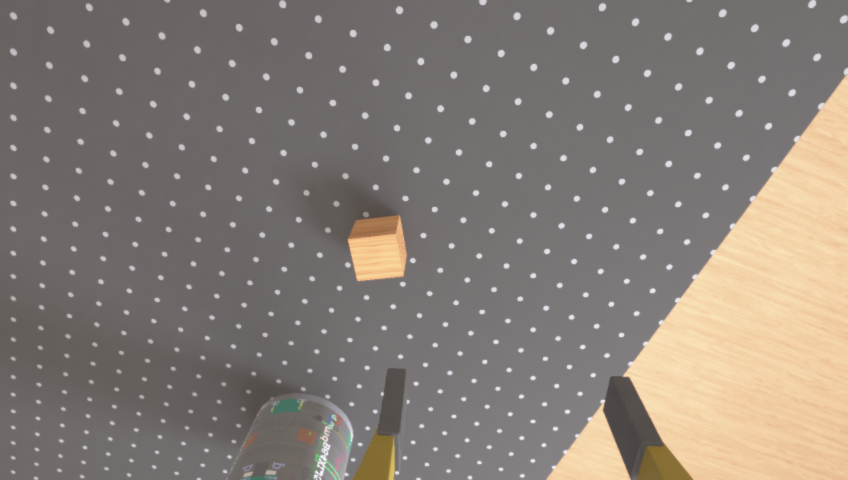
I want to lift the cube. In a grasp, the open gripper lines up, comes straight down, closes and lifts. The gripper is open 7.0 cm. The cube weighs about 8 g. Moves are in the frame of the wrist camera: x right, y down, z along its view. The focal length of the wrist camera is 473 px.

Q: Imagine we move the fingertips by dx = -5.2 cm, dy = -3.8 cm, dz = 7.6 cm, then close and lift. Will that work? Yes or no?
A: Yes

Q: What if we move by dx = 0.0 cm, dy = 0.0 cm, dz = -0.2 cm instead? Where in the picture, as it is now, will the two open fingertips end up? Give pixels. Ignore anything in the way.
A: [406, 387] and [607, 395]

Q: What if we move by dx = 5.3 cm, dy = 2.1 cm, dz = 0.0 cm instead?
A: [555, 446] and [756, 454]

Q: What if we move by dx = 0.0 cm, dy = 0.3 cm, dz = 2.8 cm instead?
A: [409, 373] and [580, 379]

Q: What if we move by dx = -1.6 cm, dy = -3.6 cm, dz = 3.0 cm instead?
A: [370, 278] and [539, 283]

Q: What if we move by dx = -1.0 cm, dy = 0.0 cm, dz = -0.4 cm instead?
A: [377, 389] and [580, 396]

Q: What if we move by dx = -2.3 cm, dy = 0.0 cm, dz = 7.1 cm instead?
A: [365, 342] and [504, 347]

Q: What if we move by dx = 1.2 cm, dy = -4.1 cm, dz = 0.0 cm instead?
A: [440, 270] and [640, 276]

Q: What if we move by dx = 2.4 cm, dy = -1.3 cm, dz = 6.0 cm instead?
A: [461, 319] and [608, 324]
